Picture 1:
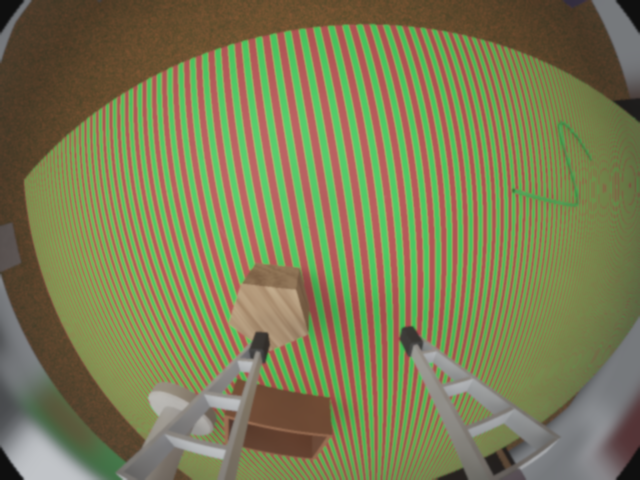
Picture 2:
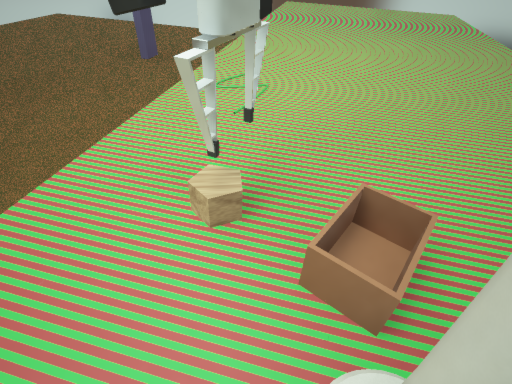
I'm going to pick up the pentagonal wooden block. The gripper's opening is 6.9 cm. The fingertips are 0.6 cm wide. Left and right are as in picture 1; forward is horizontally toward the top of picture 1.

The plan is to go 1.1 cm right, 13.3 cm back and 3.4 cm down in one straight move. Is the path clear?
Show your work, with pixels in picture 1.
Path of the gripper's tip: (336, 338) to (339, 419)
Height above the table: 6.2 cm to 2.8 cm
After 12.0 cm, a finger hits the tray at (293, 430).
Answer: No.
